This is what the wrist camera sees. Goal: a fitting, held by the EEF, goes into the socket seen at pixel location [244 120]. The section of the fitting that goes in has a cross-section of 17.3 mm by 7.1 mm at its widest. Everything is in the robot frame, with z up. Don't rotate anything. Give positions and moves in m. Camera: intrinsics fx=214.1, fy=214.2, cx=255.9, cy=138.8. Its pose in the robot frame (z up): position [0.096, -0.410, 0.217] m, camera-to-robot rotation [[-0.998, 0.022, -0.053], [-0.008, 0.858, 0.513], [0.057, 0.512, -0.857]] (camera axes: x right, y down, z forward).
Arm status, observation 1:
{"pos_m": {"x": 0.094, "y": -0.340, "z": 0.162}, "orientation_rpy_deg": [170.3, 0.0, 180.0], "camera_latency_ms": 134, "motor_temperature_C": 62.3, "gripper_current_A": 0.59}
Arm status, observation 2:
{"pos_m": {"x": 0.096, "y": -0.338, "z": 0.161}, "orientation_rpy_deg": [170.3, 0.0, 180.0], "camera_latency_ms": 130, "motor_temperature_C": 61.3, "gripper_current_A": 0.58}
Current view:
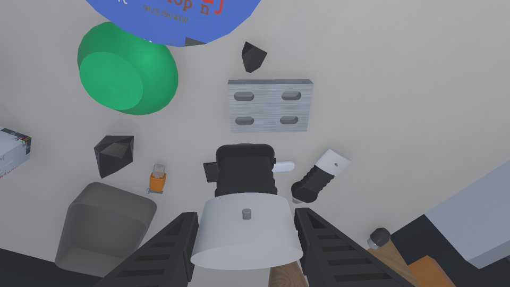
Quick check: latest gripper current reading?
0.58 A
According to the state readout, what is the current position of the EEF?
{"x": 0.096, "y": -0.338, "z": 0.161}
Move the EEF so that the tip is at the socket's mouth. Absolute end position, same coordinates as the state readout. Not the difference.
{"x": 0.096, "y": -0.325, "z": 0.095}
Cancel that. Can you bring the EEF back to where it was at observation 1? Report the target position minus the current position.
{"x": -0.002, "y": -0.002, "z": 0.001}
